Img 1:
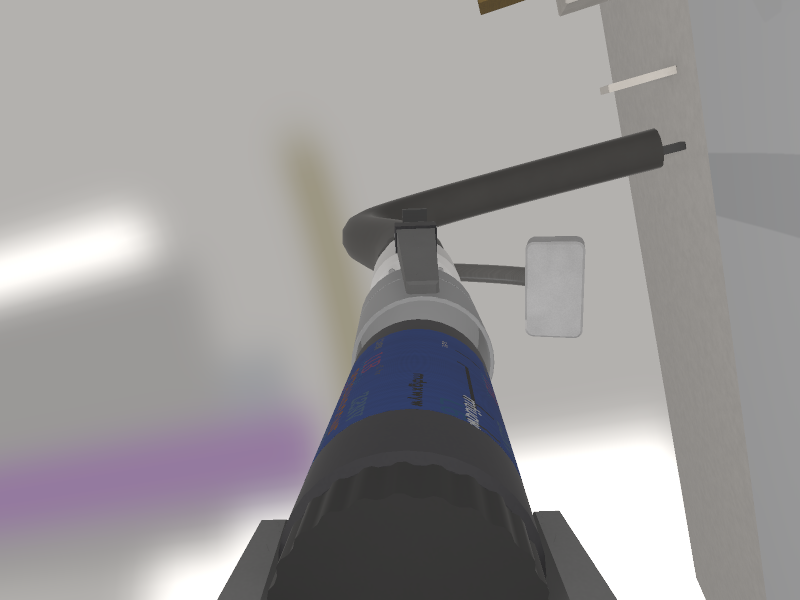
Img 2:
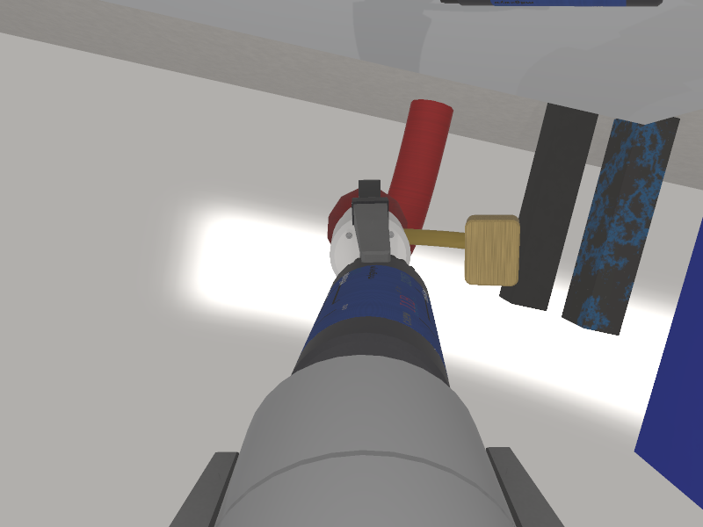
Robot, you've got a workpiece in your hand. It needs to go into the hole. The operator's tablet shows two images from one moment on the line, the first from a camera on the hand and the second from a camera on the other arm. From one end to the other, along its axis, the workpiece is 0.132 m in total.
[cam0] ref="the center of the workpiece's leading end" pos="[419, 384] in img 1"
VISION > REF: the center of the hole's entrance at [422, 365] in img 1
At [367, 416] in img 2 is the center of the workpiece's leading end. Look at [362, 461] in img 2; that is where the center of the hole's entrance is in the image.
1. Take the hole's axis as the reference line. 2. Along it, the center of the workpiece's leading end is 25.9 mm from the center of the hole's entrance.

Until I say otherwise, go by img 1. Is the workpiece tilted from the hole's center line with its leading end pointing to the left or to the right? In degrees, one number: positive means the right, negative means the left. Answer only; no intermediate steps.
+3
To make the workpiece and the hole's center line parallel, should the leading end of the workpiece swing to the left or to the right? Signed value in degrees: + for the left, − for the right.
+3
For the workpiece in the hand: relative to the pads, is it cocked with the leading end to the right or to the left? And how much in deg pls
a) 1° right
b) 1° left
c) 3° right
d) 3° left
c
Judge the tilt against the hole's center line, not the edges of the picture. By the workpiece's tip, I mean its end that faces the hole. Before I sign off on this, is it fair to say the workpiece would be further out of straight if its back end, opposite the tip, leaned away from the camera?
No
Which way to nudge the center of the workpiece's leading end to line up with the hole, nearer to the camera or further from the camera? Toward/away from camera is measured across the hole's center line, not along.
Further
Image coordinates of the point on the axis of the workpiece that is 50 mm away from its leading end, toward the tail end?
[416, 436]
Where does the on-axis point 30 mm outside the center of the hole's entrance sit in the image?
[426, 393]
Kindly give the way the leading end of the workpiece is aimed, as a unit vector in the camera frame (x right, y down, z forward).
[0.05, -0.20, 0.98]
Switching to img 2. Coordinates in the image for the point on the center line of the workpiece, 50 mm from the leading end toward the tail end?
[373, 355]
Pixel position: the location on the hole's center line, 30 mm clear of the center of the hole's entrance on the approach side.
[360, 402]
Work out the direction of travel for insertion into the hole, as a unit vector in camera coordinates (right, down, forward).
[-0.01, 0.28, -0.96]
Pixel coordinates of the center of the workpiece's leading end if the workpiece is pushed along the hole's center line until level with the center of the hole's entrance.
[369, 468]
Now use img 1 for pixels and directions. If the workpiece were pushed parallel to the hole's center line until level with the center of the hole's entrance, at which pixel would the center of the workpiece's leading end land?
[417, 361]
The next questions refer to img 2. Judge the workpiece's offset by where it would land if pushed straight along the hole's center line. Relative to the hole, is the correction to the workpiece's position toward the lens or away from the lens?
Toward the lens
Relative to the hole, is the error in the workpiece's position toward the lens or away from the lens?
Away from the lens
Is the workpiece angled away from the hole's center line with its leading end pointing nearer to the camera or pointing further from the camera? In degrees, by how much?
Nearer, 3°
